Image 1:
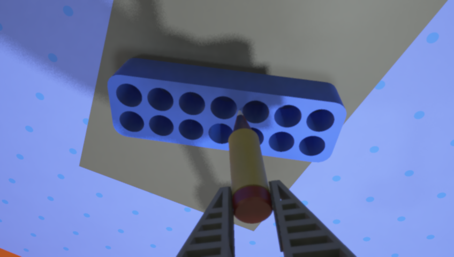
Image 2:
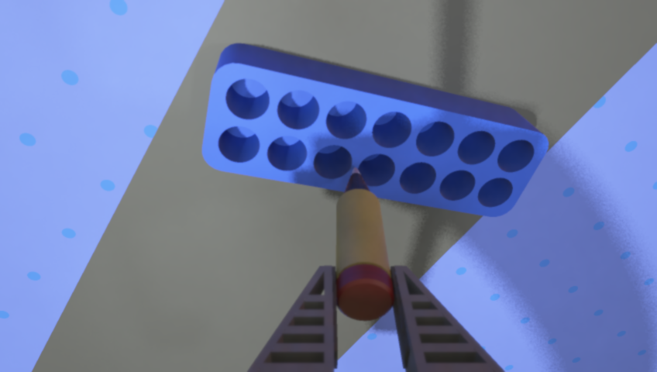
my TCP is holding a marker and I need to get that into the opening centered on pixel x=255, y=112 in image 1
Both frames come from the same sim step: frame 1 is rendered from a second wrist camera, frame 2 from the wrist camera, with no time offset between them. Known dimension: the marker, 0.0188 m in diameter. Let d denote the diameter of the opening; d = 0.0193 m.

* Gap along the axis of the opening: 0.0022 m
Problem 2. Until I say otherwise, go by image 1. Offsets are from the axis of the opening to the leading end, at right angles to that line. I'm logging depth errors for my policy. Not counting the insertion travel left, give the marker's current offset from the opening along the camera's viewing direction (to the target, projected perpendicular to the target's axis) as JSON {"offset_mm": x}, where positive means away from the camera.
{"offset_mm": -1.0}
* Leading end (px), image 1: (239, 111)
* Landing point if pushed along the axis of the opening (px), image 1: (239, 109)
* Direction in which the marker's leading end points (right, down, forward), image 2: [0.02, -0.51, 0.86]
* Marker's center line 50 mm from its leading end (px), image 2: (359, 230)
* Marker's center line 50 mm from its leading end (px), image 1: (245, 158)
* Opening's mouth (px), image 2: (332, 162)
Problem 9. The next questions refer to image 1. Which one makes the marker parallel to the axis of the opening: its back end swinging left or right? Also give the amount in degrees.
Left, 8°
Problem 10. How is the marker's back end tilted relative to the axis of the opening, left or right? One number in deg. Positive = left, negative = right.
-8
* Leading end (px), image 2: (355, 169)
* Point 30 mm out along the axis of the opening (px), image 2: (341, 197)
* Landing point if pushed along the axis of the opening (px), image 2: (354, 166)
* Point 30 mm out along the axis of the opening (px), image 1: (254, 137)
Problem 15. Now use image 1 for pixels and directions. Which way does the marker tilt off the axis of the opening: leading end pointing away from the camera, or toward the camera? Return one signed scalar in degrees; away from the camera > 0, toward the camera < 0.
-1
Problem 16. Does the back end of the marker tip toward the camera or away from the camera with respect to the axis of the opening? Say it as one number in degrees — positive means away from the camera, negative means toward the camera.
+1
